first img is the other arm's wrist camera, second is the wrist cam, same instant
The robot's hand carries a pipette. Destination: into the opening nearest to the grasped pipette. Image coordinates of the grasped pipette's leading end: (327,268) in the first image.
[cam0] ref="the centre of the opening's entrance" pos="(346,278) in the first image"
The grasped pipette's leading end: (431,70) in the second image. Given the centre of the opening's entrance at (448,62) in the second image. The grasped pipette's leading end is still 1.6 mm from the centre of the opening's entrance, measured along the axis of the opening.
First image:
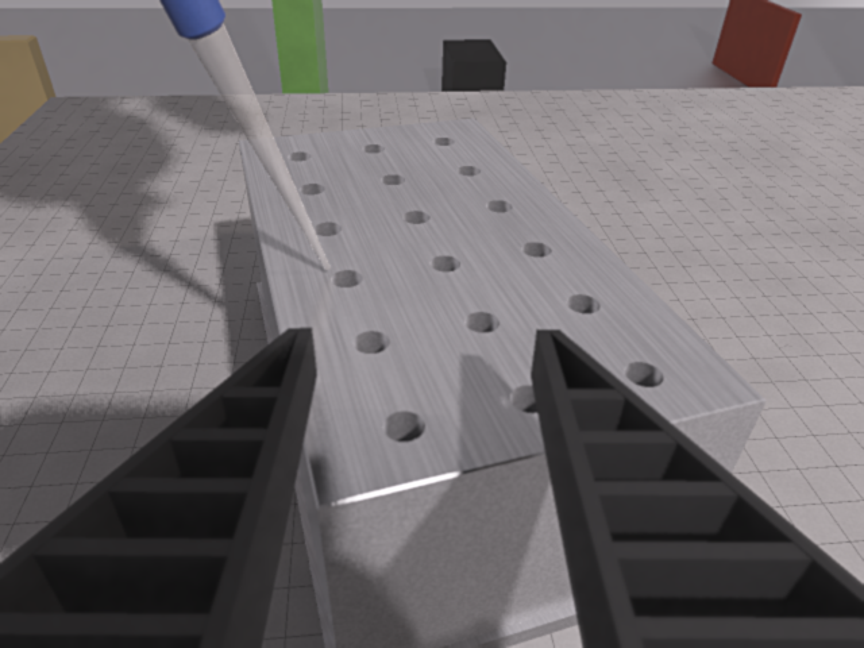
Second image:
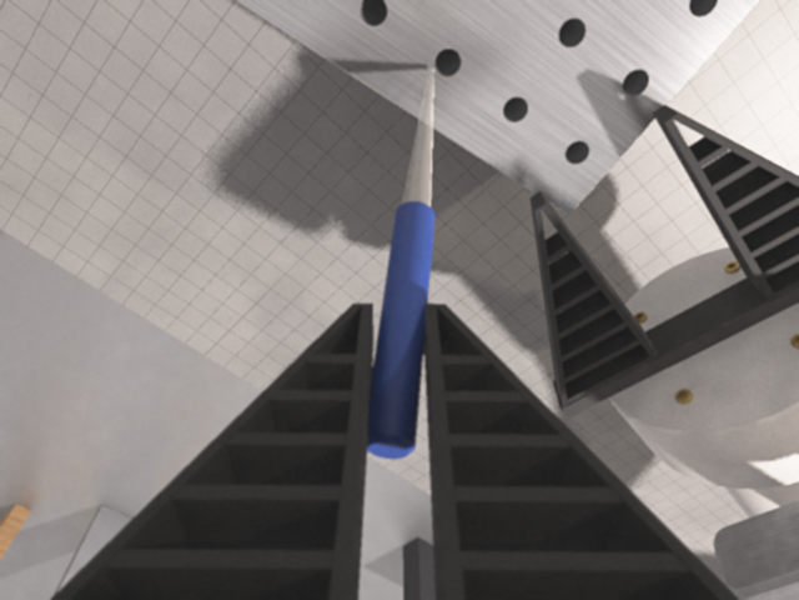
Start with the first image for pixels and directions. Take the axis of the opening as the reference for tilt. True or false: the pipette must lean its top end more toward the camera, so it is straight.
False

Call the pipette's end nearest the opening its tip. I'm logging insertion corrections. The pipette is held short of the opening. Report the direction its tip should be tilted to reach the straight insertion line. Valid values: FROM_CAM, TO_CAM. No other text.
TO_CAM

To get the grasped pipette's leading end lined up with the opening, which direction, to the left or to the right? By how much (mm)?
Right, 4 mm

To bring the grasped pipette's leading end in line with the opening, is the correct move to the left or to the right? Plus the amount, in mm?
Right, 4 mm

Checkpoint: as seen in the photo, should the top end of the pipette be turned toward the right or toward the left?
right

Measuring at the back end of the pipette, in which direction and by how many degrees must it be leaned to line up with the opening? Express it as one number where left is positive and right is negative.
-17°

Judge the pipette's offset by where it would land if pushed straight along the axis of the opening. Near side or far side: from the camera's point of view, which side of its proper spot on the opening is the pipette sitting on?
Far side

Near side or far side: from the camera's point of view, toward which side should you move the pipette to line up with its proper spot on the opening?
Near side
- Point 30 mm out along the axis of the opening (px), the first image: (338,150)
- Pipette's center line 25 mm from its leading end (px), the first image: (281,178)
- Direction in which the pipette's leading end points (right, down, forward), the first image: [0.26, 0.64, 0.72]
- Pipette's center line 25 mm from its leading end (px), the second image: (425,126)
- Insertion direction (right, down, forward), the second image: [0.00, -0.57, 0.82]
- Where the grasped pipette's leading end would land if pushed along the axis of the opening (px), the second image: (431,68)
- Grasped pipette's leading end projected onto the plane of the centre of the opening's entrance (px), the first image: (328,274)

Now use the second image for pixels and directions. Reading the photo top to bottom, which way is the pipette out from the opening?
Toward the bottom

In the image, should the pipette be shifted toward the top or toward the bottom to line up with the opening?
Toward the top

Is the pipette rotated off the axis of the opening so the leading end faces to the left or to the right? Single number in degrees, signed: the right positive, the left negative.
5

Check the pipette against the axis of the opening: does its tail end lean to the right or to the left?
Left

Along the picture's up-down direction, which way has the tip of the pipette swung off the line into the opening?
Upward

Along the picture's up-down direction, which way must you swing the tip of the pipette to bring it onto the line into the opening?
Downward

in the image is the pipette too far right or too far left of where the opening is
too far left

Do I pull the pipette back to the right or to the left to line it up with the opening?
right
